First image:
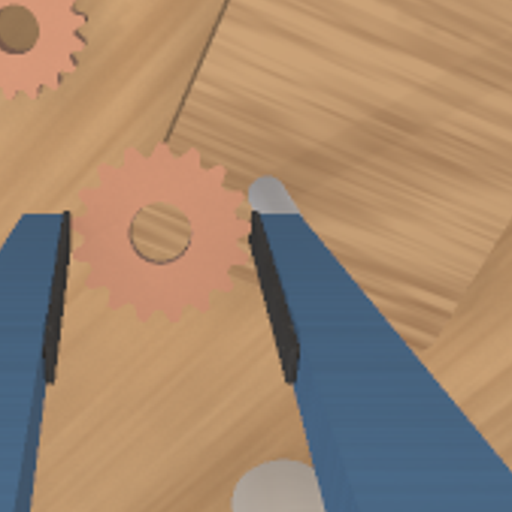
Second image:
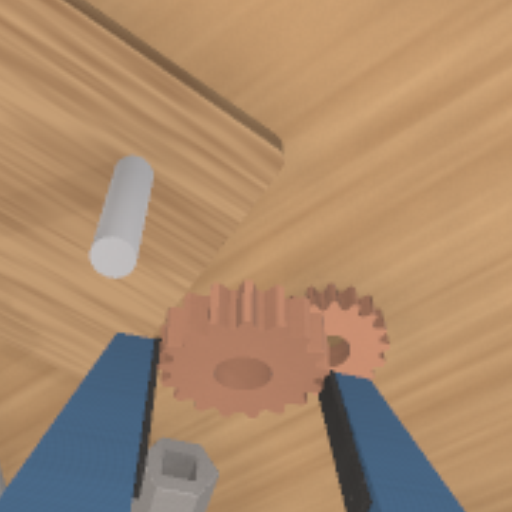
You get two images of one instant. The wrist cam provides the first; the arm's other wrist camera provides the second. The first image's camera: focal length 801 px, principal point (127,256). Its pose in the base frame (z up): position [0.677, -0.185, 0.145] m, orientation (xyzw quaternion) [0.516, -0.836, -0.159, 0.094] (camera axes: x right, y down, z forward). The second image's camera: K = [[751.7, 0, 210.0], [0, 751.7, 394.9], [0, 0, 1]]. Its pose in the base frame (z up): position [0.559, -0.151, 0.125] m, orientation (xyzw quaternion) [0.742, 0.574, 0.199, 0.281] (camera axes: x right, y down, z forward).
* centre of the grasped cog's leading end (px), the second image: (243,335)
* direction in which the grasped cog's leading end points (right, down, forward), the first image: [0.06, -0.08, 1.00]
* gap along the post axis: 7.4 mm
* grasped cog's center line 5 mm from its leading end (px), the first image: (160,232)
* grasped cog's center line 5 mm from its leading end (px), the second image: (243,358)
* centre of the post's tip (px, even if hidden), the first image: (295,249)
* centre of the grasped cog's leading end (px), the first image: (160,231)
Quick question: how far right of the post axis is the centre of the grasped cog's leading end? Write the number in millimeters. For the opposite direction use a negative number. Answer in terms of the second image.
24.0
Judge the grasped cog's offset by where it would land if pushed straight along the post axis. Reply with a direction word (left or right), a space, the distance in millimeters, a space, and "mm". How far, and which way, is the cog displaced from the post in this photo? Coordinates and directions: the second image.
right 24.0 mm
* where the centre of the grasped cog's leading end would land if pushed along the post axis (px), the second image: (243,311)
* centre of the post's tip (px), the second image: (113,257)
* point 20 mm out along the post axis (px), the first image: (320,294)
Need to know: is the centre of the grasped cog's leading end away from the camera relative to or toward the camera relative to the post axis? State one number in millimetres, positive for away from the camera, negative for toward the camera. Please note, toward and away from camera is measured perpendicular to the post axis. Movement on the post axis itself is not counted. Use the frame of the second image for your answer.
8.0
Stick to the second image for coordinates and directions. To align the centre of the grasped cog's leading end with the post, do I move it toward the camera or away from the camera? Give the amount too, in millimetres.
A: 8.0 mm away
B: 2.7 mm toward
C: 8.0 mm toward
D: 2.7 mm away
C
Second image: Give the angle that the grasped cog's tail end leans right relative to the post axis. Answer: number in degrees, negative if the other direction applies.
1
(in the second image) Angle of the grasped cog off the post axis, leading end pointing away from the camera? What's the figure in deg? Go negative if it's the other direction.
-17
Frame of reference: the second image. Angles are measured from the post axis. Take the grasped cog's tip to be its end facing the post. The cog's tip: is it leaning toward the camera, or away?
toward
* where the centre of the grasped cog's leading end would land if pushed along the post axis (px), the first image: (159,217)
